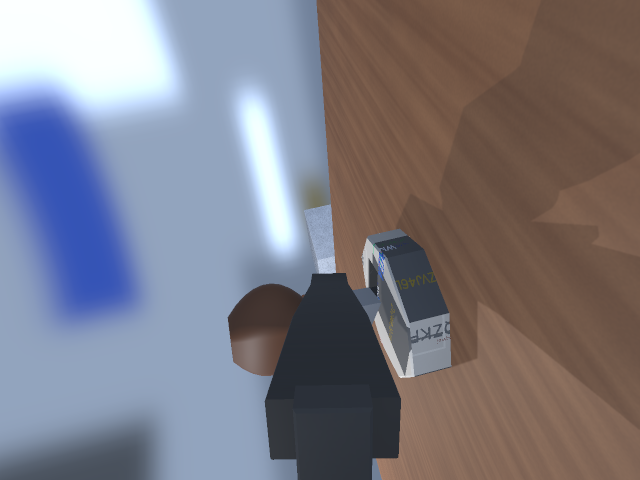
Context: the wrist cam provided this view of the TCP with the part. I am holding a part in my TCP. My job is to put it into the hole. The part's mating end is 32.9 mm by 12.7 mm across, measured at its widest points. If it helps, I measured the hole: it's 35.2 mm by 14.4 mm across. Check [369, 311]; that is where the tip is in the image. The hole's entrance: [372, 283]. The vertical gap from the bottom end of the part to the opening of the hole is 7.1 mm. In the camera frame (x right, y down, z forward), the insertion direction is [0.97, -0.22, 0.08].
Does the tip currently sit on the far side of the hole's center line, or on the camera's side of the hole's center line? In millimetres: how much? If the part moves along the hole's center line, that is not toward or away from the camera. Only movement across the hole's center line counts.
Unclear from this view: somewhere between 11.0 mm to the camera's side and 1.0 mm to the far side. I'd look again from closer, or from another side.

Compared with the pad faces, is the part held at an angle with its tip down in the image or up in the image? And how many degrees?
0 degrees

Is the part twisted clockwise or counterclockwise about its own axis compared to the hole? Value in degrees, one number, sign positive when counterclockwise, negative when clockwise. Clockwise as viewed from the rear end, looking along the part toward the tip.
-2

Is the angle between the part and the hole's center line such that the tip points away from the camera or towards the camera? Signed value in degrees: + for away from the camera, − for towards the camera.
+14

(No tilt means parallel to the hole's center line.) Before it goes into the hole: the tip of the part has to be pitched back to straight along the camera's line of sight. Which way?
Toward the lens

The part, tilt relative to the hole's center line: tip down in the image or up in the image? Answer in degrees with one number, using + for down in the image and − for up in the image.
+2

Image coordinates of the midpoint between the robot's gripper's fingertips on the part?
[330, 312]

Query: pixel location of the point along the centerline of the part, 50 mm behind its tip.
[278, 330]

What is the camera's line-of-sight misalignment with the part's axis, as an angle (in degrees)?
66 degrees

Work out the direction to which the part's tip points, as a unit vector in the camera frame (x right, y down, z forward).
[0.94, -0.12, 0.30]

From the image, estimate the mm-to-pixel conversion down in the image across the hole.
1.8

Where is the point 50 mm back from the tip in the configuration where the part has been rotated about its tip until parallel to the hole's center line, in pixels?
[278, 333]

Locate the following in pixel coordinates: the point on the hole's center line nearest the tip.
[360, 286]

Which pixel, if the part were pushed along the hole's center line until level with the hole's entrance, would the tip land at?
[381, 307]
